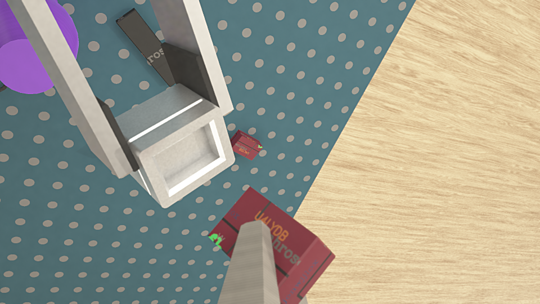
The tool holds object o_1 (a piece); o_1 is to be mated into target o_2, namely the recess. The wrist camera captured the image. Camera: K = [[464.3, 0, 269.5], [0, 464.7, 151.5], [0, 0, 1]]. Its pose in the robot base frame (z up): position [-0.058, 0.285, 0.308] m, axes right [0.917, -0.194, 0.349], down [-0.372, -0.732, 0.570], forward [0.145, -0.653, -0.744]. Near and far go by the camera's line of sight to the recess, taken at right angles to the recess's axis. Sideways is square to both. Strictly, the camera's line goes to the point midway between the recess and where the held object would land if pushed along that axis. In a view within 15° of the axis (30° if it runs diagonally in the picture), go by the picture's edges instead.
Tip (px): [238, 219]
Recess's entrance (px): [191, 158]
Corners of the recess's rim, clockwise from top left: [156, 157], [211, 124], [222, 159], [171, 192]
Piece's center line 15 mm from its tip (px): [273, 249]
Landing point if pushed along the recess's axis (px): [182, 170]
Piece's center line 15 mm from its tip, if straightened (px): [275, 250]

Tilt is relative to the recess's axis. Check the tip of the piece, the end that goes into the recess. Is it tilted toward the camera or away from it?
Away from it

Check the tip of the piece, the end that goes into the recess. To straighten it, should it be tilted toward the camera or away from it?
Toward the camera

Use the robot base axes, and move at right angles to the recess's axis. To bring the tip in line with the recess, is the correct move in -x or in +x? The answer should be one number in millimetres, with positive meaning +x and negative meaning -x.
3.8

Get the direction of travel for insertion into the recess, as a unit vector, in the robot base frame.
[-0.33, 0.00, -0.94]

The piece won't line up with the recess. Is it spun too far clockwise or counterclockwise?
It's spun 21° too far counterclockwise.

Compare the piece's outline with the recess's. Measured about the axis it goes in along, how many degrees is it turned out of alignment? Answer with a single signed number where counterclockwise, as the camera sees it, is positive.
+21 degrees

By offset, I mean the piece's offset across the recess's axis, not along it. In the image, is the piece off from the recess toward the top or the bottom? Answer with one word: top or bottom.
bottom

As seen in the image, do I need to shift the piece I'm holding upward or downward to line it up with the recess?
upward

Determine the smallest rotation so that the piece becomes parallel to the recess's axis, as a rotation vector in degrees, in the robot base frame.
[3, 1, -1]
